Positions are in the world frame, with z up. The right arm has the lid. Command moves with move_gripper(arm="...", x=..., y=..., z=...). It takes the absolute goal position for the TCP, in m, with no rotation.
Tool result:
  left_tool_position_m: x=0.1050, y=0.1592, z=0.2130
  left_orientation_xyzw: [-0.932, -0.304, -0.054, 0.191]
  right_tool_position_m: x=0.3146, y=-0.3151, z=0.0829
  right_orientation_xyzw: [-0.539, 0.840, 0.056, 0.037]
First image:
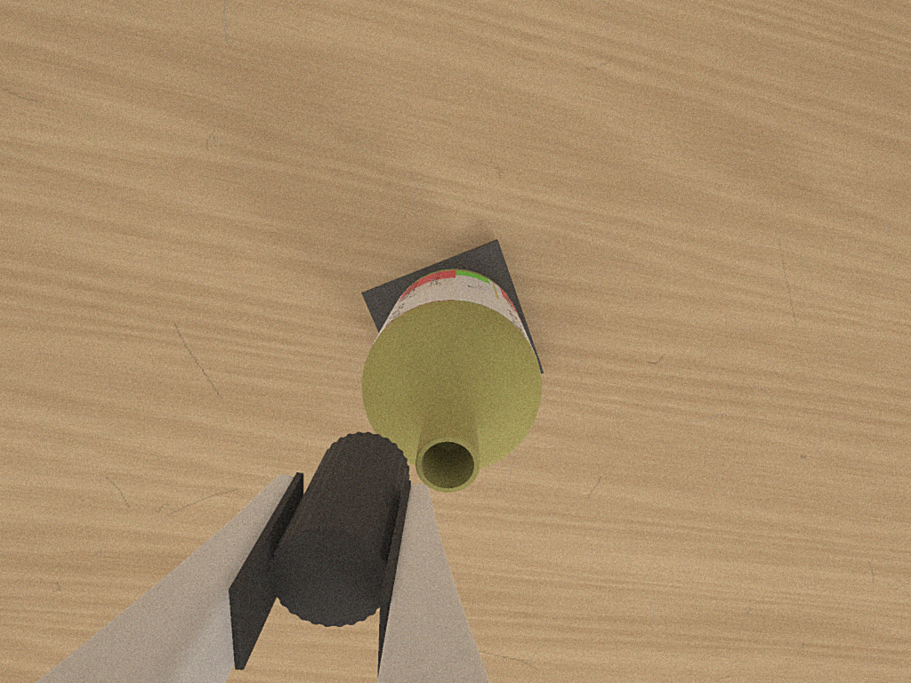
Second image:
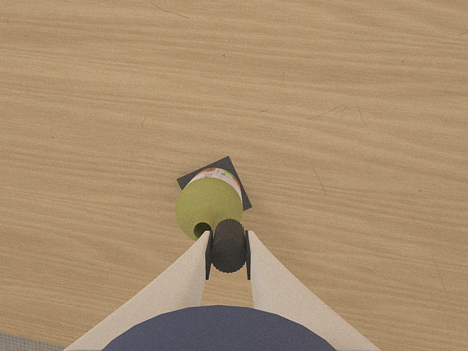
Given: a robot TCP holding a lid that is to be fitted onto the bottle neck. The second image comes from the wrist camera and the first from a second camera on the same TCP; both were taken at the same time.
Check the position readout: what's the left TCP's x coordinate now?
0.1050 m
